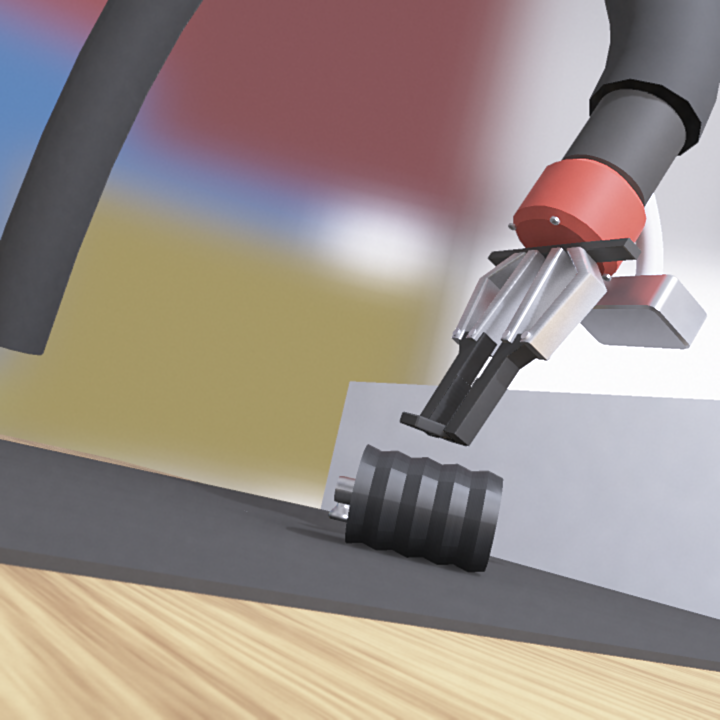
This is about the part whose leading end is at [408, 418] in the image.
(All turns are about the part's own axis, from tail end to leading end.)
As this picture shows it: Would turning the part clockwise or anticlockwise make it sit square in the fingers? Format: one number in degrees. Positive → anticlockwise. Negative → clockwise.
0.9

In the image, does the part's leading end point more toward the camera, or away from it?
toward

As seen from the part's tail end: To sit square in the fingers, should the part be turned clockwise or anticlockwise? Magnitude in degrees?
0.9 degrees clockwise
